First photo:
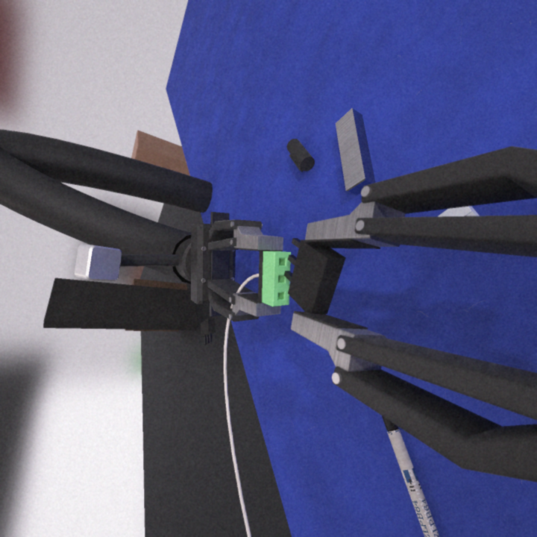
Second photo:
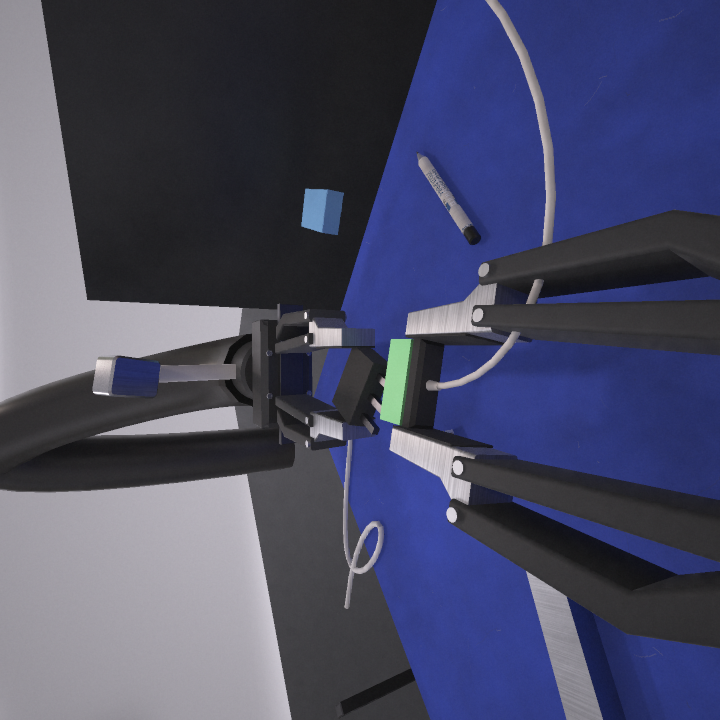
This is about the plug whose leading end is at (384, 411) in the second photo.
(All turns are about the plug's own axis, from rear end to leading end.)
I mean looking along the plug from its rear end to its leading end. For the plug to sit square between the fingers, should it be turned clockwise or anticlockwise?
clockwise

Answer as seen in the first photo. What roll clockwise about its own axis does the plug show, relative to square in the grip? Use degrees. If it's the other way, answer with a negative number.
-12

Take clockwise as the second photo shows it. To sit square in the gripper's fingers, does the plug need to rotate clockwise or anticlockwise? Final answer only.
anticlockwise
